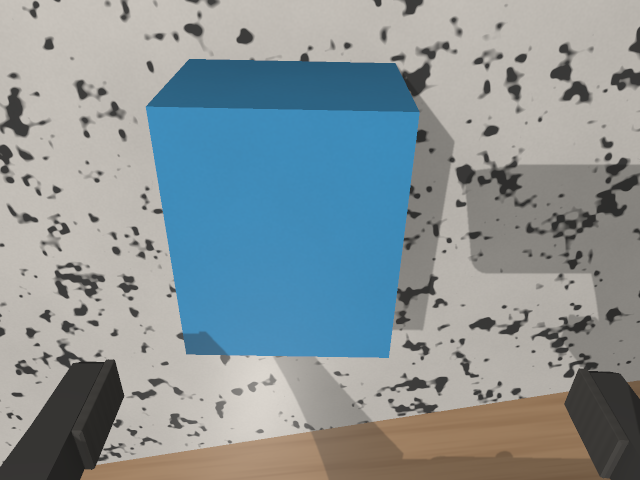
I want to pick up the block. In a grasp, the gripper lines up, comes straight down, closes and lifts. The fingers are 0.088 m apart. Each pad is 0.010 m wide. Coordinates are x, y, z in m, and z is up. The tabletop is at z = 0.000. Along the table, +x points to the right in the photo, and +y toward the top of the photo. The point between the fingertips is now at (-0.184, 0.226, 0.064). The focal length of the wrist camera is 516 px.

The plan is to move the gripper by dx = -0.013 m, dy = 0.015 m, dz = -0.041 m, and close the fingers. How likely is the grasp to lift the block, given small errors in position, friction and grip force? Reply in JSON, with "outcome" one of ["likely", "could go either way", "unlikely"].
{"outcome": "likely"}

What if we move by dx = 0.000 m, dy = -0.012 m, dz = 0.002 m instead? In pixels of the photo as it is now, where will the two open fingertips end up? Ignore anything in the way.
(130, 423) and (558, 431)

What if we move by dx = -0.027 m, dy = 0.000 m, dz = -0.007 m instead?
(1, 351) and (427, 359)

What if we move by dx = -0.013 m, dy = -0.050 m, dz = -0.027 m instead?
(140, 427) and (442, 432)

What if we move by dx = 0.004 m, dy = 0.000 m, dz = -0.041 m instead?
(186, 258) and (521, 265)
